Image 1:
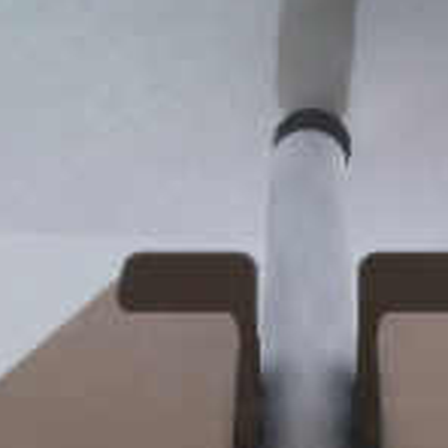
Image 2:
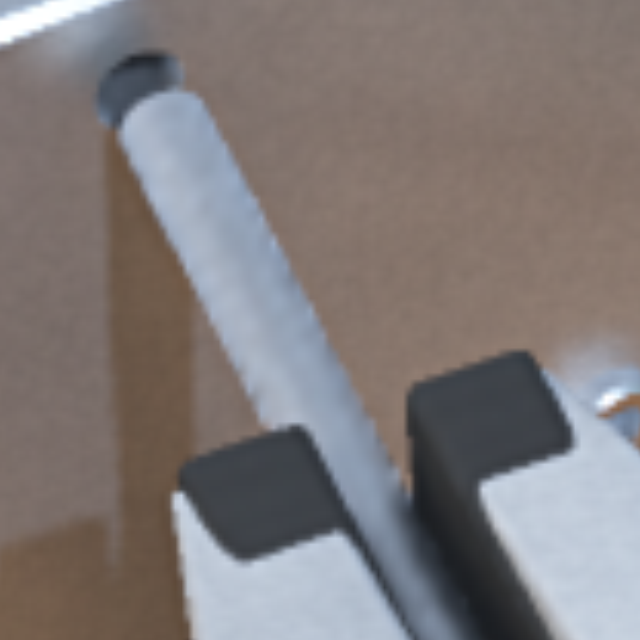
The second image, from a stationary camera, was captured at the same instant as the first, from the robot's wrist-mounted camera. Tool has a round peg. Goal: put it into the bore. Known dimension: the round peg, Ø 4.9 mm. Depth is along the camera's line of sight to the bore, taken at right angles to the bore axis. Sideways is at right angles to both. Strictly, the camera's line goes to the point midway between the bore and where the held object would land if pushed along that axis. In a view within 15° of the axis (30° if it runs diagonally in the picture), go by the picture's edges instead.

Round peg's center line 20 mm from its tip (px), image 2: [294, 378]
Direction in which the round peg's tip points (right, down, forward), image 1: [0.00, -0.46, 0.89]
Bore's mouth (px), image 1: [311, 145]
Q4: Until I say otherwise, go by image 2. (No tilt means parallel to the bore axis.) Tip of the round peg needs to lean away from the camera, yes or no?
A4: No
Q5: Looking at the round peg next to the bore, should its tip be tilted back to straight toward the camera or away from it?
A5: Its tip should be tilted back toward the camera.
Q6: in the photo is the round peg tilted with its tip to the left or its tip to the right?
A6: right
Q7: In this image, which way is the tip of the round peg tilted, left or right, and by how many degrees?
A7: Right, 5 degrees
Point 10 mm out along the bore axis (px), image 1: [295, 200]
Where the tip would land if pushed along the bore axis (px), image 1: [313, 148]
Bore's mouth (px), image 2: [139, 90]
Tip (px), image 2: [163, 125]
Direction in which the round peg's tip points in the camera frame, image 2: [-0.39, -0.60, 0.69]
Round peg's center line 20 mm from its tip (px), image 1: [307, 295]
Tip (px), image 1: [307, 165]
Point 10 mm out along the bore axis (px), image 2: [219, 205]
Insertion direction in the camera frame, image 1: [0.10, -0.45, 0.89]
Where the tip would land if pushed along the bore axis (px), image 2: [137, 88]
